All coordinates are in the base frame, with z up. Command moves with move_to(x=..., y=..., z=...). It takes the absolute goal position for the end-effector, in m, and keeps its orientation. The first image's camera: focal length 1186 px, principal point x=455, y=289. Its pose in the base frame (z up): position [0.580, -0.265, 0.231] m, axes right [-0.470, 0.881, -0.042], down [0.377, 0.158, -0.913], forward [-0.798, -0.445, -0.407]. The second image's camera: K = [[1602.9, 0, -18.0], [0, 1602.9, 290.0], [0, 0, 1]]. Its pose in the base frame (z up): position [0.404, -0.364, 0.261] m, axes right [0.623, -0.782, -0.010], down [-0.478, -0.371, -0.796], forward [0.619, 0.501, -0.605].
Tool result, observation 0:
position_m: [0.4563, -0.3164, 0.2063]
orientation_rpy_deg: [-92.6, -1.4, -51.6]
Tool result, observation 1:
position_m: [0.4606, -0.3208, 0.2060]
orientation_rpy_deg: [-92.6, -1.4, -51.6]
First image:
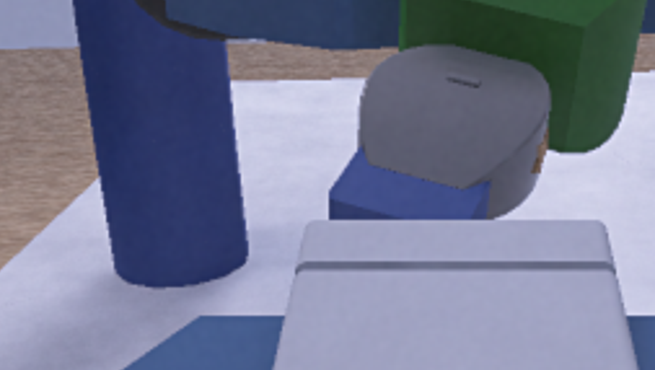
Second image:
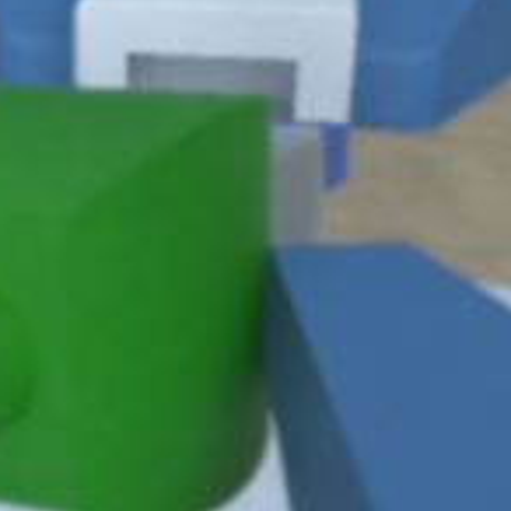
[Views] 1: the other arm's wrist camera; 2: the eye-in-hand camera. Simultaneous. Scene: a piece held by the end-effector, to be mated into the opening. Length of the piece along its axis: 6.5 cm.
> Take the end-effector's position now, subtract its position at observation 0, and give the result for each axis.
[0.0043, -0.0044, -0.0003]
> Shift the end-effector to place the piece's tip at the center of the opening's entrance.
move_to(x=0.4673, y=-0.3111, z=0.2044)
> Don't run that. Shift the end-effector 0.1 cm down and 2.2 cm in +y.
move_to(x=0.4606, y=-0.2988, z=0.2050)
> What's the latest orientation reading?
[-92.6, -1.4, -51.6]
